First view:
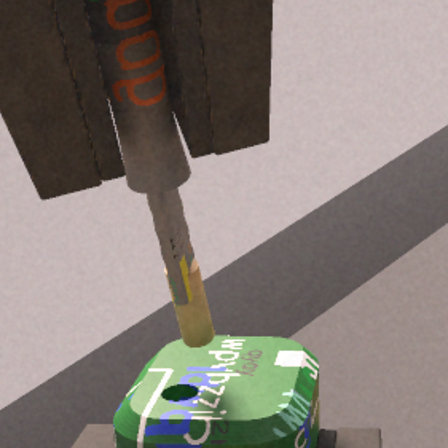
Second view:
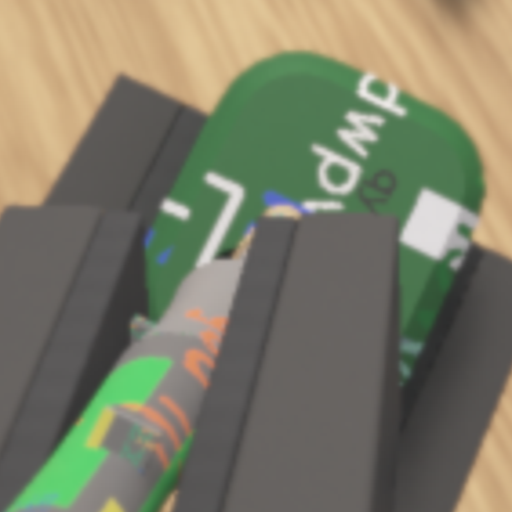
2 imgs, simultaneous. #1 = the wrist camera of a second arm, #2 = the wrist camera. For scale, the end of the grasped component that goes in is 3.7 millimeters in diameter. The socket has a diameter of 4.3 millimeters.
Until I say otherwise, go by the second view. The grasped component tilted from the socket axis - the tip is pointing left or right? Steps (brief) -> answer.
Tip at (283, 230)
50 mm back along its center line: (123, 461)
If it were straight, that would be at (333, 211)
The difference has a component of 197.0 px left
At about 20.72 px/mm, that's 197.0 / 20.72 = 9.5 mm
Its back end leans asin(9.5 / 50) = 11° that way, so its tip points right
Final answer: Right
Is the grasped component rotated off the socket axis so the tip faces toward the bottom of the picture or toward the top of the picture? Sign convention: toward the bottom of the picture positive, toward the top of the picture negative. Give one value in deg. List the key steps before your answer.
Tip at (283, 230)
50 mm back along its center line: (123, 461)
If it were straight, that would be at (333, 211)
The difference has a component of 250.7 px toward the bottom of the picture
At about 21.16 px/mm, that's 250.7 / 21.16 = 11.8 mm
Its back end leans asin(11.8 / 50) = 14° that way, so its tip points toward the top of the picture
Final answer: -14
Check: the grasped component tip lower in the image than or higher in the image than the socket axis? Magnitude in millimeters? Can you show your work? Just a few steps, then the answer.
Tip at (283, 230), socket at (235, 277)
Gap along the axis ≈ 5.0 mm
Pushed straight in, it lands at (279, 231)
Its miss has a component of 45.6 px toward the top of the picture
Scale that way ≈ 13.85 px/mm
Offset = 45.6 / 13.85 = 3.3 mm
Final answer: Higher, 3.3 mm
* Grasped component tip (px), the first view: (199, 337)
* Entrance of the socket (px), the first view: (180, 392)
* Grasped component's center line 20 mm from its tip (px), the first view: (164, 197)
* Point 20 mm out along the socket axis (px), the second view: (243, 277)
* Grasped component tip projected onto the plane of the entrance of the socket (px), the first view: (201, 375)
